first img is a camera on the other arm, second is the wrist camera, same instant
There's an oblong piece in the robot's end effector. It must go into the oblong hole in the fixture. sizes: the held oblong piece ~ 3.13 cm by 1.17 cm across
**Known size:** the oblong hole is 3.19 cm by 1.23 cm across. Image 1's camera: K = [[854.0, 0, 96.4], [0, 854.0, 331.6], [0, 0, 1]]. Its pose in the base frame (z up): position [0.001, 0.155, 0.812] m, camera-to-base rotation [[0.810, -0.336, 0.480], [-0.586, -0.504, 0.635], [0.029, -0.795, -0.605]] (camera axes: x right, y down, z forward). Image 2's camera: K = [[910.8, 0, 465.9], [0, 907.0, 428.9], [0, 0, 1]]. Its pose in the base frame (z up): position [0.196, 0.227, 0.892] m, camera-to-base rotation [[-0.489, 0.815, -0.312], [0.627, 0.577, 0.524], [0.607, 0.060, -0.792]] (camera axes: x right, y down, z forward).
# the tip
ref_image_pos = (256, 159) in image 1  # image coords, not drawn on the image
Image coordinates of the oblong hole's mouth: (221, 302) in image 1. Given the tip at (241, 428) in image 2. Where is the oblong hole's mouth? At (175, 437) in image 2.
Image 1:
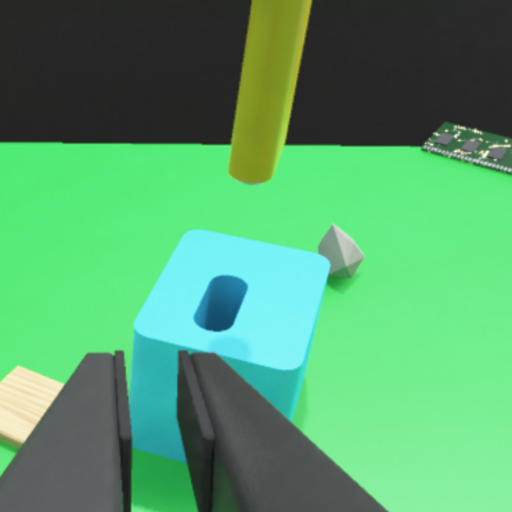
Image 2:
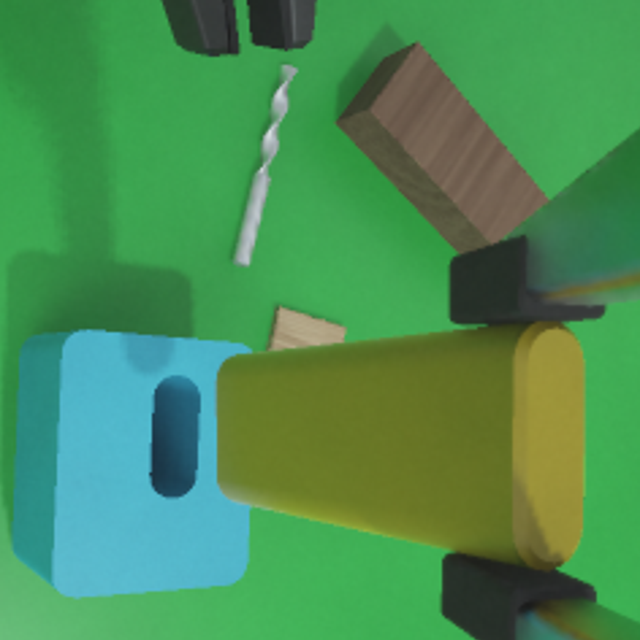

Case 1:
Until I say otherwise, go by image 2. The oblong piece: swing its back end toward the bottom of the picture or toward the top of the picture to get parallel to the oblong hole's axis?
Down

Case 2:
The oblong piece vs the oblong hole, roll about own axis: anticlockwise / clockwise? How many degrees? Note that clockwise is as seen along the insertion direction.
Anticlockwise, 2 deg

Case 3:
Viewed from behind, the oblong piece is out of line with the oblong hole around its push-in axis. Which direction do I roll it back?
Clockwise

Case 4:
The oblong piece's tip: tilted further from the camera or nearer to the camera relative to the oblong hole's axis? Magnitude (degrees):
Further, 1 deg

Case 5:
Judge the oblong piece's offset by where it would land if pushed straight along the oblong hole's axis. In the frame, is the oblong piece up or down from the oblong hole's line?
It's up from the line in the frame.

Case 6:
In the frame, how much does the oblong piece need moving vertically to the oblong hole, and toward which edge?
4.5 mm, toward the bottom edge

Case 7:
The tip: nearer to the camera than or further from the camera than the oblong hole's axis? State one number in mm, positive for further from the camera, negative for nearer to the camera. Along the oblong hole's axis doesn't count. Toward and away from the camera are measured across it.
-5.3

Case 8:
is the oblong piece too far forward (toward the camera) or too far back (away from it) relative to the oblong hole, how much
too far forward, 5.3 mm
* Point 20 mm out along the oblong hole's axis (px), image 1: (229, 246)
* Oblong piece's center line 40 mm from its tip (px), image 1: (282, 6)
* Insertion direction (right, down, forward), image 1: [-0.03, 0.80, 0.61]
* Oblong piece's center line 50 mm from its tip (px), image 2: (361, 435)
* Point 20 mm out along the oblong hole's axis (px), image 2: (205, 442)
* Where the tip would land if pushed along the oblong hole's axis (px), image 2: (158, 416)
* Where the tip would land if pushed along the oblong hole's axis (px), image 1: (232, 314)
